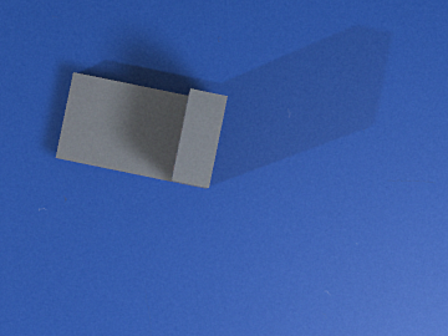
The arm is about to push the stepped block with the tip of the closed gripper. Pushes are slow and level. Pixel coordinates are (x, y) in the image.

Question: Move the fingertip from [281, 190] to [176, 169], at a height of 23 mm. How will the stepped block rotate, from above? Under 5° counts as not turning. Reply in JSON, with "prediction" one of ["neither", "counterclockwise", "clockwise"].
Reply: {"prediction": "clockwise"}
